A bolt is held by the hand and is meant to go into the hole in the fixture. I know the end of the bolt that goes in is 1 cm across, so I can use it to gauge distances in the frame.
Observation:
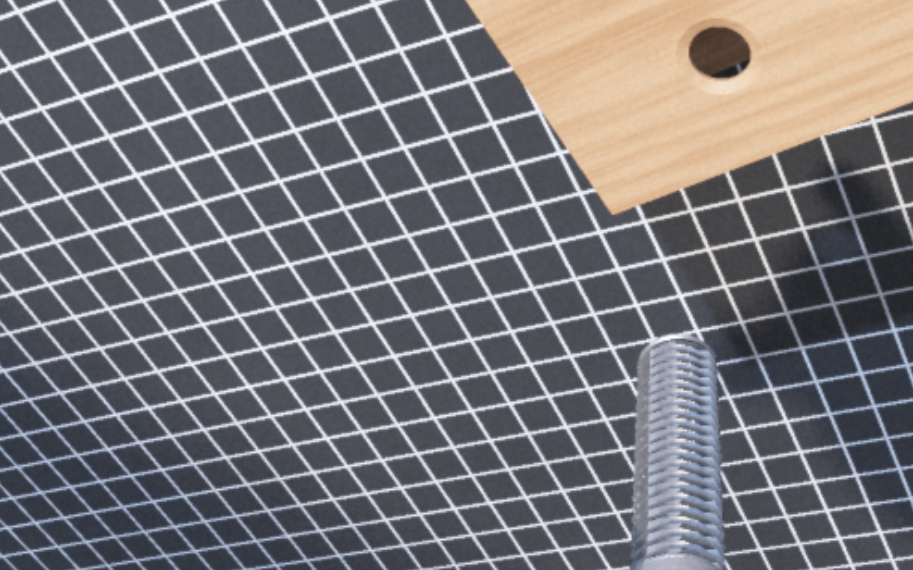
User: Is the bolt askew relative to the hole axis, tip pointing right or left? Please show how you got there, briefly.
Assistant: Tip at [677, 362]
30 mm back along its center line: [677, 553]
If it were straight, that would be at [638, 560]
The difference has a component of 36.5 px right
At about 9.65 px/mm, that's 36.5 / 9.65 = 3.8 mm
Its back end leans asin(3.8 / 30) = 7° that way, so its tip points left
Final answer: Left

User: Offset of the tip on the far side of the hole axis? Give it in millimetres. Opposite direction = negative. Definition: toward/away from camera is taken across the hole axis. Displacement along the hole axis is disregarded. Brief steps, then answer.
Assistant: Tip at [677, 362], hole at [719, 57]
Gap along the axis ≈ 69.7 mm
Pushed straight in, it lands at [733, 78]
Its miss has a component of 17.9 px away from the camera
Scale that way ≈ 5.17 px/mm
Offset = 17.9 / 5.17 = 3.5 mm
Final answer: 3.5

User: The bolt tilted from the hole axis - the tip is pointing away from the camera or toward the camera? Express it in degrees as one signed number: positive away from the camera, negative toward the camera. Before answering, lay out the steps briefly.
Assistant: If it were straight, the bolt would be seen about 44° from end-on
It's seen about 41° from end-on
Its back end leans 44 - 41 = 3° toward the camera, so its tip points away from the camera
Final answer: 3

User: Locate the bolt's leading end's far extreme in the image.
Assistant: [671, 391]

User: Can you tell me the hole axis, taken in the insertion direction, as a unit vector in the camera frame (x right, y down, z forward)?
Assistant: [0.14, -0.57, 0.81]

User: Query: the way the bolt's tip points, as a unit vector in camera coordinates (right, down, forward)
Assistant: [0.00, -0.54, 0.84]
